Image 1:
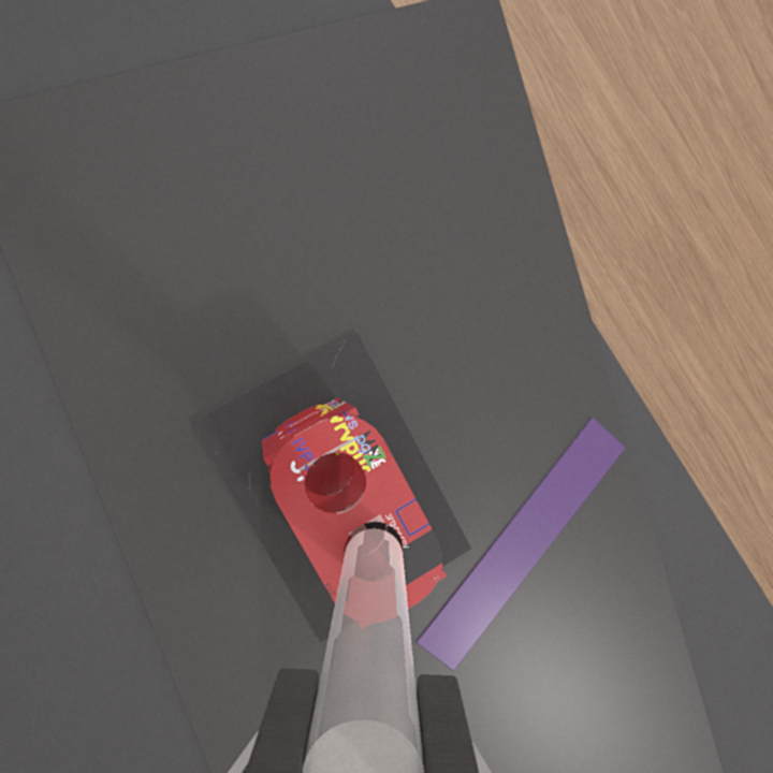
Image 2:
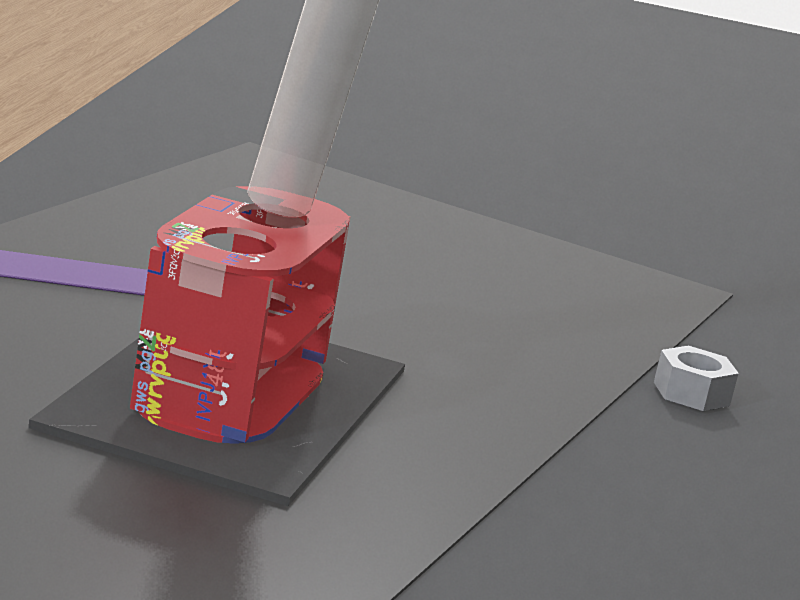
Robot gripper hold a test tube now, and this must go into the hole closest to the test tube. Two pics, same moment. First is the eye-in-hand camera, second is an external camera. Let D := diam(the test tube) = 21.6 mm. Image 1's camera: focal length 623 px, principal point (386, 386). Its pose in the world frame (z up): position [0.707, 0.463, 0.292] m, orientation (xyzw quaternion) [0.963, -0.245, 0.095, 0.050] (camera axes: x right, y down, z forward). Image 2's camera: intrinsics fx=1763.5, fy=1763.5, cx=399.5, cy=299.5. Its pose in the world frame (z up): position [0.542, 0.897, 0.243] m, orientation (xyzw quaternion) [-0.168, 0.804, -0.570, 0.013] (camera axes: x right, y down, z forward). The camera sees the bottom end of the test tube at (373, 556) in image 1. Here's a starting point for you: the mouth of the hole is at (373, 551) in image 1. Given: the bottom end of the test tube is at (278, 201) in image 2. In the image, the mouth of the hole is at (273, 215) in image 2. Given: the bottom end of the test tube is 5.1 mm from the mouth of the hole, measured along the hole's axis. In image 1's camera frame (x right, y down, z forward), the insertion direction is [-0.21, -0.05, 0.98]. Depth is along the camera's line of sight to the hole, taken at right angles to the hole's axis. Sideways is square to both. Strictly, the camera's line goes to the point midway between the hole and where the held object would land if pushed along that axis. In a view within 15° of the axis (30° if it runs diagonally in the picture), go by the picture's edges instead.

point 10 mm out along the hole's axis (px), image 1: (378, 559)
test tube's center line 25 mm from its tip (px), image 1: (372, 580)
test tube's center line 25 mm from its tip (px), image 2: (300, 134)
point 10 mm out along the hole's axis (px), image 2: (278, 186)
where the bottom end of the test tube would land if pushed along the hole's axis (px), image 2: (276, 216)
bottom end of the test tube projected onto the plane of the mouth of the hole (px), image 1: (371, 552)
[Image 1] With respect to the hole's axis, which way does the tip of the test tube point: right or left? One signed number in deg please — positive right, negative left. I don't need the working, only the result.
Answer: 10
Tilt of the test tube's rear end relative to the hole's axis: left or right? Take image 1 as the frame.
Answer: left
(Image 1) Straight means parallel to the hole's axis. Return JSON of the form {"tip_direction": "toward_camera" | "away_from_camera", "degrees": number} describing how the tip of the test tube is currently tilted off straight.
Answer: {"tip_direction": "away_from_camera", "degrees": 6}
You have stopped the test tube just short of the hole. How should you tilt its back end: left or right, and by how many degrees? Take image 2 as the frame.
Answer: Left, 8°
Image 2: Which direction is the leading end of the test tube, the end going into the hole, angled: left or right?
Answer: left
